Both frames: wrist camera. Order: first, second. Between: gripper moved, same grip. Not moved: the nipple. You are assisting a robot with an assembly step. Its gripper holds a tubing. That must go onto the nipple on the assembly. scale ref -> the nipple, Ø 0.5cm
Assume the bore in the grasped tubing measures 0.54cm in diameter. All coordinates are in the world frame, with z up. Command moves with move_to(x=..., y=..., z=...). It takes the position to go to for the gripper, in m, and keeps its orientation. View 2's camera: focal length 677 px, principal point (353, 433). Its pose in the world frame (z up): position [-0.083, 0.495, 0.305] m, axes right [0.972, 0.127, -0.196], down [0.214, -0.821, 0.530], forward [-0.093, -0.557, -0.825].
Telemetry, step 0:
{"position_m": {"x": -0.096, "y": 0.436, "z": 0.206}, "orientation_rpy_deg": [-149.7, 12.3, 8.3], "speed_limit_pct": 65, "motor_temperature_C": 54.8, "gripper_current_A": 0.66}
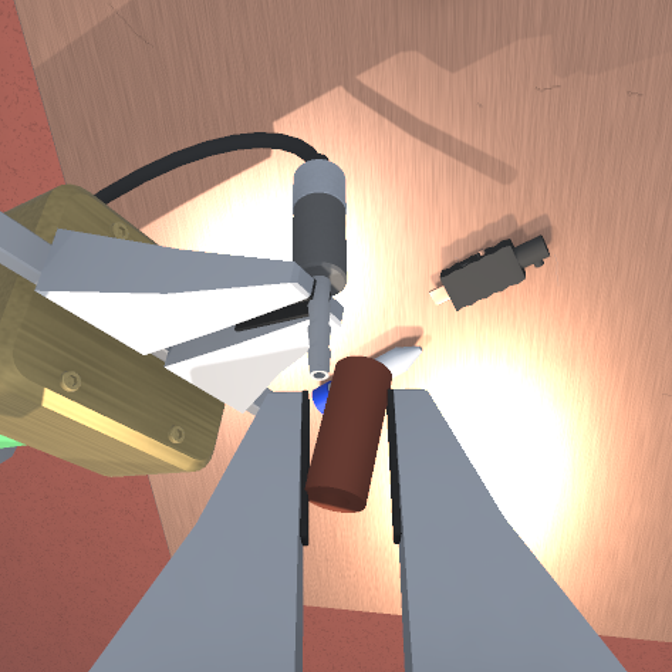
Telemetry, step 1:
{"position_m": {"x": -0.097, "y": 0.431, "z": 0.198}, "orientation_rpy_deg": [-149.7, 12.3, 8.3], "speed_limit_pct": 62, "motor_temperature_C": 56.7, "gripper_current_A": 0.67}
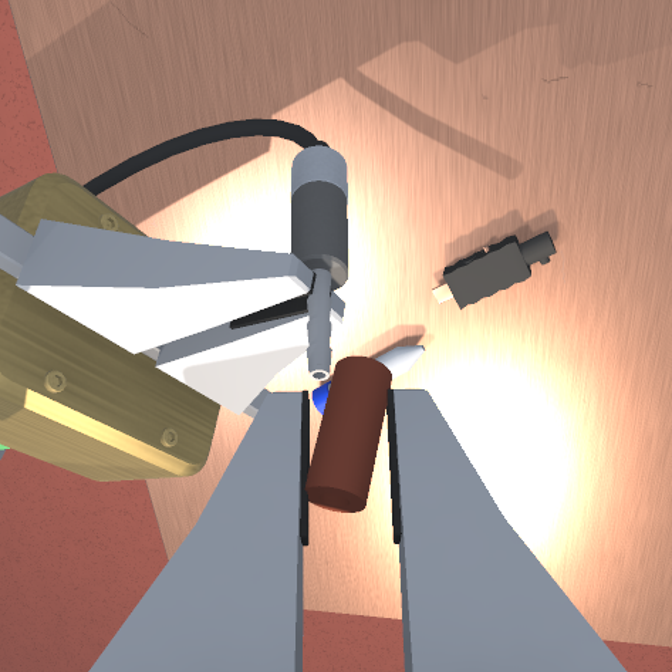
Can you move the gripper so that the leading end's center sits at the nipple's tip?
move_to(x=-0.105, y=0.428, z=0.197)

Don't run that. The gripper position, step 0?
{"x": -0.096, "y": 0.436, "z": 0.206}

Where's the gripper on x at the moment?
-0.097

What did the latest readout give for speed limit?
62%
